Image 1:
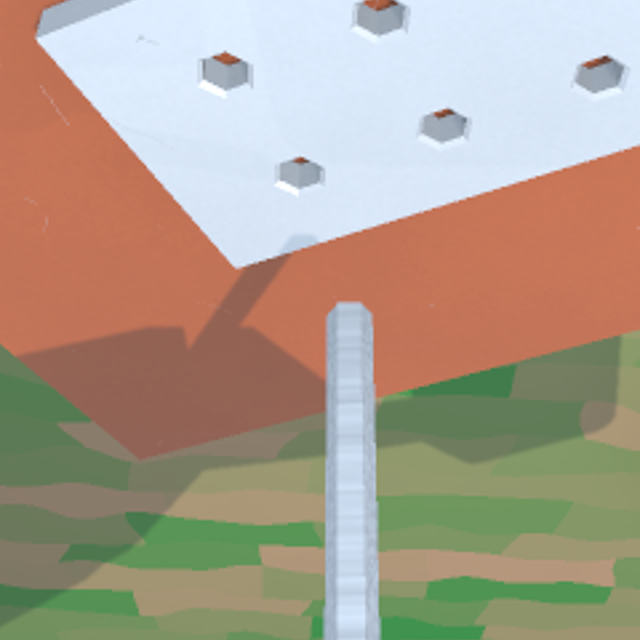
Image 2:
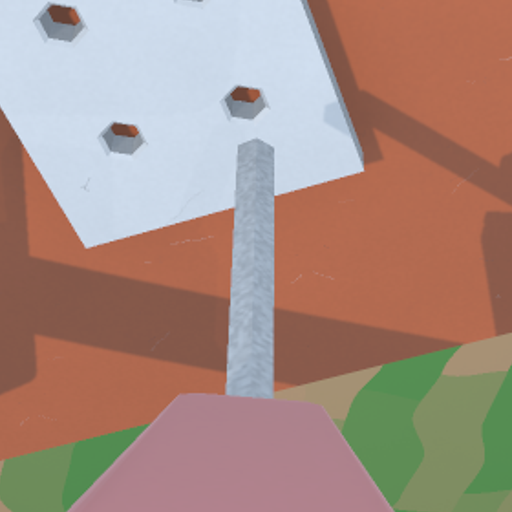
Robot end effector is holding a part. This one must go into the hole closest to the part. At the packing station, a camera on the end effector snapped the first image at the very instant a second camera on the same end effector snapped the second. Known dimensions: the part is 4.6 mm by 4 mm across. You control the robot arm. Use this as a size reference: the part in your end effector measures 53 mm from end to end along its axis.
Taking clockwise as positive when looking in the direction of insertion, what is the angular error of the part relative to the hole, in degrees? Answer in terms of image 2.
24°
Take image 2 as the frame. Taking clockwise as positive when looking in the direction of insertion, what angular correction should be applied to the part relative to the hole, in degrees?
-24°
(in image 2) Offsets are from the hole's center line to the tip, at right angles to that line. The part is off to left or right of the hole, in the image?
Right
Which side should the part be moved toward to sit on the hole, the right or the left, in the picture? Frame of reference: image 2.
left
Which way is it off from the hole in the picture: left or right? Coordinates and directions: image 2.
Right
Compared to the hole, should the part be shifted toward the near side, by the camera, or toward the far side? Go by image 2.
Toward the far side, 5.7 mm.
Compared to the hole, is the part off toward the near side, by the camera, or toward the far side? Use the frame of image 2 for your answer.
Toward the near side, 5.7 mm.
